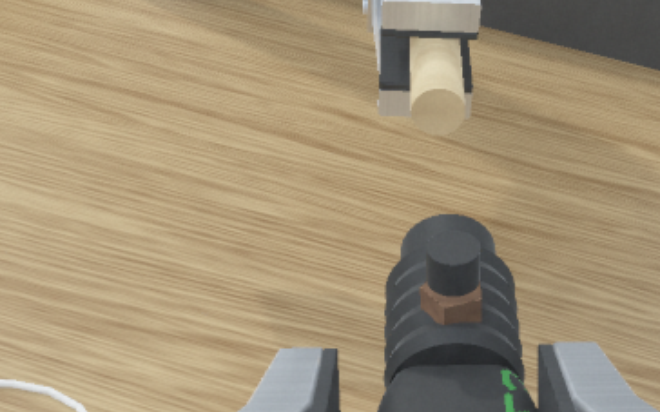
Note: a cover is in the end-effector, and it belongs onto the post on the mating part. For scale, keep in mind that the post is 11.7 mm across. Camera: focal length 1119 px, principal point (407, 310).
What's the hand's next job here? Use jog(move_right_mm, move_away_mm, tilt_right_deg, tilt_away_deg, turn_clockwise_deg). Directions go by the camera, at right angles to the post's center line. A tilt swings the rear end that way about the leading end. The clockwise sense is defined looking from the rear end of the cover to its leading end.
jog(-0.4, 6.9, 0, 0, 0)
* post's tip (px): (438, 112)
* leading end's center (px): (447, 250)
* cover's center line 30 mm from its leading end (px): (454, 374)
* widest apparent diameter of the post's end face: 55 px
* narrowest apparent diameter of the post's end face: 46 px
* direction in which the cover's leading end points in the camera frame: [-0.01, -0.68, 0.73]
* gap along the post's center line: 55 mm
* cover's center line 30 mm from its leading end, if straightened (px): (454, 374)
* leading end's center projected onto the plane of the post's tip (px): (438, 84)
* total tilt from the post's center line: 0°
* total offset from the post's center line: 7 mm
